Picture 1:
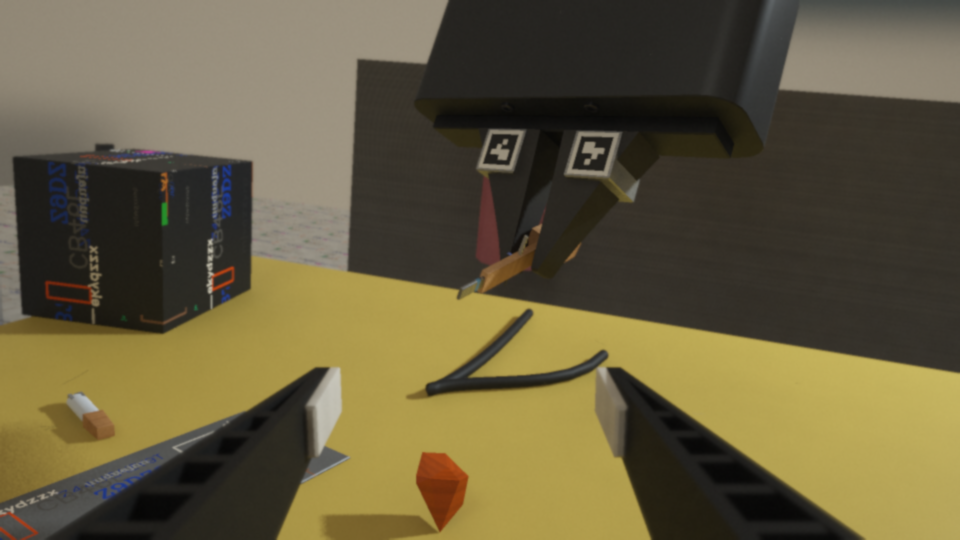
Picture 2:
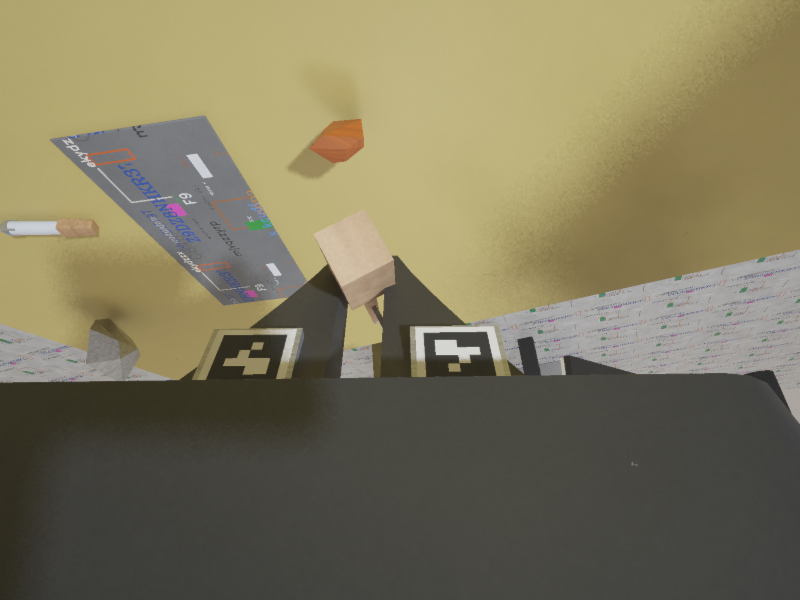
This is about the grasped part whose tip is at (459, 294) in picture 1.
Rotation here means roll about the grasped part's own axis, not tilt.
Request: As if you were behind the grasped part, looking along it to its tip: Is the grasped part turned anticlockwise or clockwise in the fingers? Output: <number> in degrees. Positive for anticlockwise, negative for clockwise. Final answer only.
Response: 28
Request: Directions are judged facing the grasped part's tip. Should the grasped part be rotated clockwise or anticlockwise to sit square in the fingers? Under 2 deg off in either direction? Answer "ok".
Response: anticlockwise
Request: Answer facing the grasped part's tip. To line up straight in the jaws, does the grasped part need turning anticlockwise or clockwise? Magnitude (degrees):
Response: anticlockwise, 28 deg
